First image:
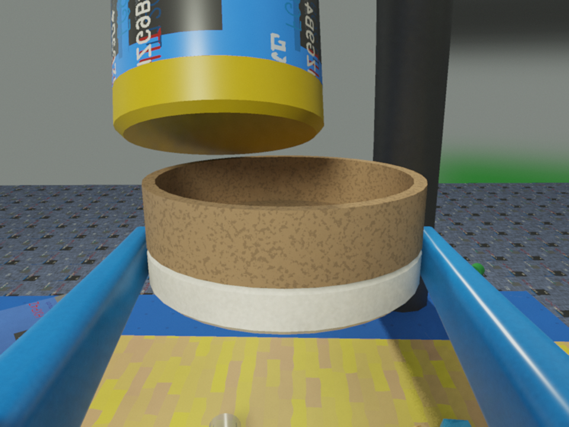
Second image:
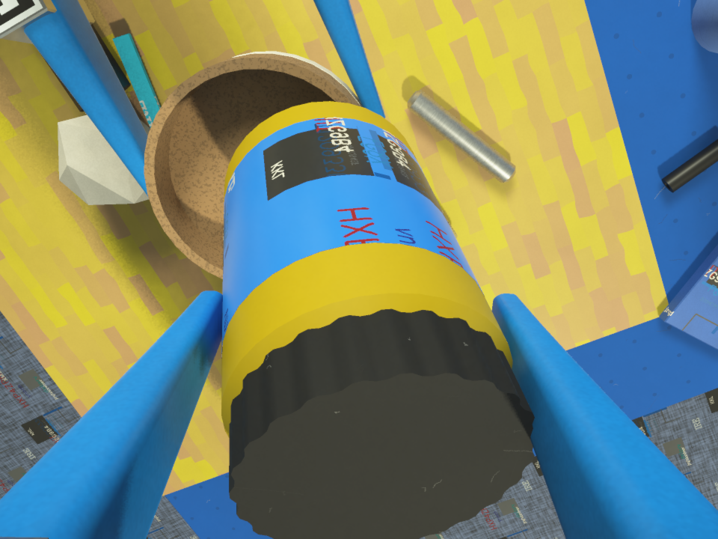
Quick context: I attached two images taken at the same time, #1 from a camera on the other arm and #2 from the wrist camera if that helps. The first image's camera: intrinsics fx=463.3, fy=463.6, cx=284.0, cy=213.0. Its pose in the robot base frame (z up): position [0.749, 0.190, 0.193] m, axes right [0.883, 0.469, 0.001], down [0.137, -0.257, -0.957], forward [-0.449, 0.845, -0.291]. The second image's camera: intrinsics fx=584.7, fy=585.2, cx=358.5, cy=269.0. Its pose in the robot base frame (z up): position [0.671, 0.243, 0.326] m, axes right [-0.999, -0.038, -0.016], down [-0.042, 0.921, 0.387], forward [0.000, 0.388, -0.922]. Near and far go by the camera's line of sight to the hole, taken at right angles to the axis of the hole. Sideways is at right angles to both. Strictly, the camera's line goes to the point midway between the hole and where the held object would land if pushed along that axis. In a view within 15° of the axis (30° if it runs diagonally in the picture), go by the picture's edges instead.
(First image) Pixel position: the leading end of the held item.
(222, 137)
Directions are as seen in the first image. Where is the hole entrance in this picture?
(284, 175)
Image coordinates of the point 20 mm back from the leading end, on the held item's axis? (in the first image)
(219, 58)
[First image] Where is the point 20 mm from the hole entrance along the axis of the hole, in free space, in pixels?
(284, 86)
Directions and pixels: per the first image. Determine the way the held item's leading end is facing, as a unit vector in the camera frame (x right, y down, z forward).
[0.04, 1.00, -0.05]
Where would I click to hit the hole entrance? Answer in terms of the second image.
(263, 182)
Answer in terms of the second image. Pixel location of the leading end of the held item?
(322, 190)
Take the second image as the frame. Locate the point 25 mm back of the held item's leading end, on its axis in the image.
(336, 247)
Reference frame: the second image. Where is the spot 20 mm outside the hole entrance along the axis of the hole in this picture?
(250, 205)
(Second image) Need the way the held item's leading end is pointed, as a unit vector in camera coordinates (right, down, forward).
[-0.17, -0.63, 0.76]
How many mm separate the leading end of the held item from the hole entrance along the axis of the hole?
8 mm
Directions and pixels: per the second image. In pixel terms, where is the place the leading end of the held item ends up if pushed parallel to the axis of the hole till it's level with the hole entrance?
(324, 181)
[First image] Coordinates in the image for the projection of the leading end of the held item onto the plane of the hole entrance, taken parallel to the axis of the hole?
(223, 169)
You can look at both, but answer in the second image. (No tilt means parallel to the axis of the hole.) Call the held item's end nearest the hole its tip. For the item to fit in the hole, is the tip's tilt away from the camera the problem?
No
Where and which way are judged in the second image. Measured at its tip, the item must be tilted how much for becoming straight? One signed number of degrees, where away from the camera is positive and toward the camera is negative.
+11°
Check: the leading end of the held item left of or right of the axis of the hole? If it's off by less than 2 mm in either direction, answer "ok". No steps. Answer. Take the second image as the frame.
right
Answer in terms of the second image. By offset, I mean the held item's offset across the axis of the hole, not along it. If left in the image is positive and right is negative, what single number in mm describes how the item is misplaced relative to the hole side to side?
-15 mm
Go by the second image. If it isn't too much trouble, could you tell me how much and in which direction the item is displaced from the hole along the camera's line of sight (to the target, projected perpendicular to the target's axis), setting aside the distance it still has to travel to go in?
7 mm toward the camera
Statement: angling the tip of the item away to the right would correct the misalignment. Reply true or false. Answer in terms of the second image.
true
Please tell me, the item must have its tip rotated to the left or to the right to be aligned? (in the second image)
To the right.
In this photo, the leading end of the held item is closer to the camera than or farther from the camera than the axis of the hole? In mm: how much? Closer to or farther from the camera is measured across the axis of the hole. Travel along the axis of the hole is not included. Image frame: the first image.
8 mm farther
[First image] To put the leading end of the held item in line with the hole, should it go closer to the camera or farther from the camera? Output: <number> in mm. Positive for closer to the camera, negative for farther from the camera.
8
